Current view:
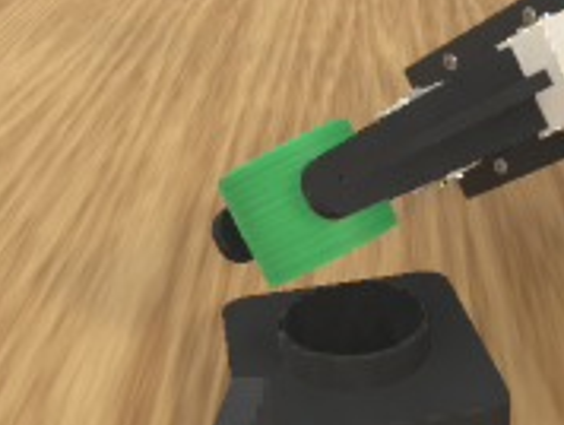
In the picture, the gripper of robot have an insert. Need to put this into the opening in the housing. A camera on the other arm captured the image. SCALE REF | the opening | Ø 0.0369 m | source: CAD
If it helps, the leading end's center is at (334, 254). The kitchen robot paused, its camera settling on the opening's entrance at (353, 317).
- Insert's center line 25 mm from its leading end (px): (288, 164)
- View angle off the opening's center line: 60°
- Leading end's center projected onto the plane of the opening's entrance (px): (340, 323)
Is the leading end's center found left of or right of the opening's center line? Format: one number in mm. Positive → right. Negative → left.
-3.6
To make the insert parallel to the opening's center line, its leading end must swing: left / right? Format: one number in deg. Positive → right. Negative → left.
-22
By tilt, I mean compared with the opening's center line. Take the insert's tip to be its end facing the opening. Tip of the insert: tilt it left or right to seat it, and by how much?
Left by 22°
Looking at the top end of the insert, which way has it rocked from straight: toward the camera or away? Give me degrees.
Away from the camera, 23°
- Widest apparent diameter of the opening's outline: 141 px
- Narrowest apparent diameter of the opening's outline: 71 px
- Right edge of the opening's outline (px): (423, 311)
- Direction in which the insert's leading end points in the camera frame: [0.45, 0.89, 0.11]
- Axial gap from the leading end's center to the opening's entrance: 19.9 mm
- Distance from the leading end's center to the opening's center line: 4.3 mm
